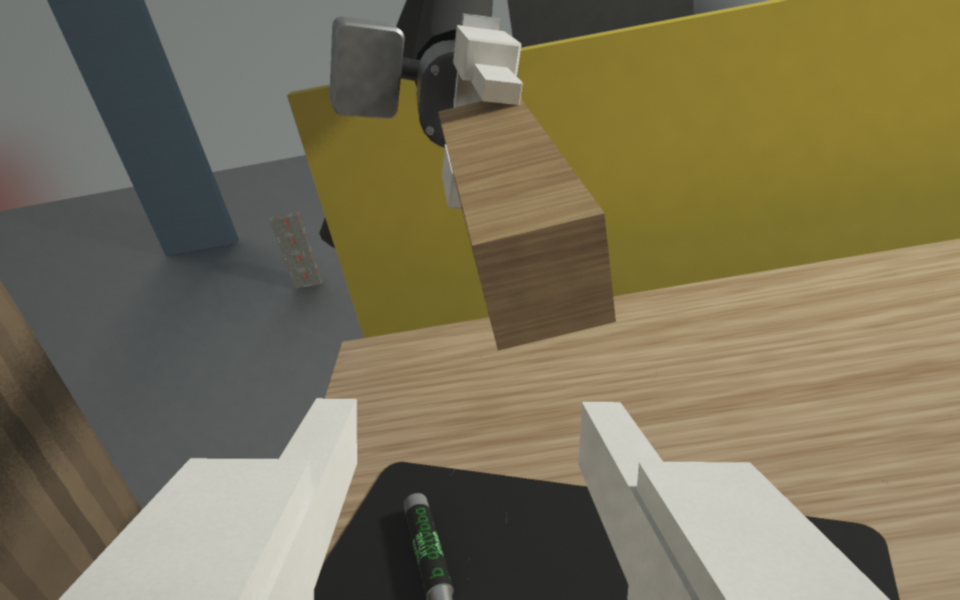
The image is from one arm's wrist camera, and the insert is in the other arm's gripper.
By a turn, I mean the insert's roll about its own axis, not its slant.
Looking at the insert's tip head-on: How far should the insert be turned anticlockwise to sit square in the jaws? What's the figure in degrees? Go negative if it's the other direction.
-19
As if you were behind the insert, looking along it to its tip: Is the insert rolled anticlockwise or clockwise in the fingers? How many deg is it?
Clockwise, 19 deg
